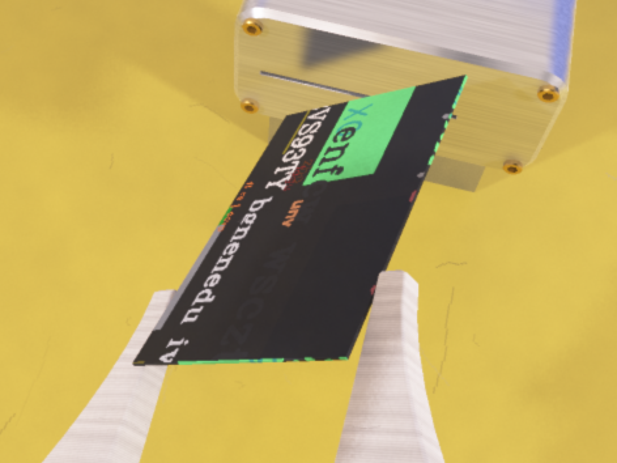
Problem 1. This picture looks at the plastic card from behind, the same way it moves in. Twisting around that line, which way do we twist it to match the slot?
Clockwise.
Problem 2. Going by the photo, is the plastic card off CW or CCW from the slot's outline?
It's off 38° CCW.
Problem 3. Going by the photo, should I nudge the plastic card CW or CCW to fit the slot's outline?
Nudge it 38° CW.
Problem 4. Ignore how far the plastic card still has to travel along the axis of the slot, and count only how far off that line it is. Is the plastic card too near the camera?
Yes
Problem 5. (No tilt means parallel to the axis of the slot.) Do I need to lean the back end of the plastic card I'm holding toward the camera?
No.
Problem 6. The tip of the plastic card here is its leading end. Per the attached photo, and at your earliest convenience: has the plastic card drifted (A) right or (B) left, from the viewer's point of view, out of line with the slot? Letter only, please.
A
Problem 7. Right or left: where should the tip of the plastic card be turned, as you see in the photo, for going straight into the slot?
left
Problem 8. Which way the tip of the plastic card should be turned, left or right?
It should be turned to the left.
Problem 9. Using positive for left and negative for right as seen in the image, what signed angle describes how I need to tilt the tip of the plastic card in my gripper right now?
10°
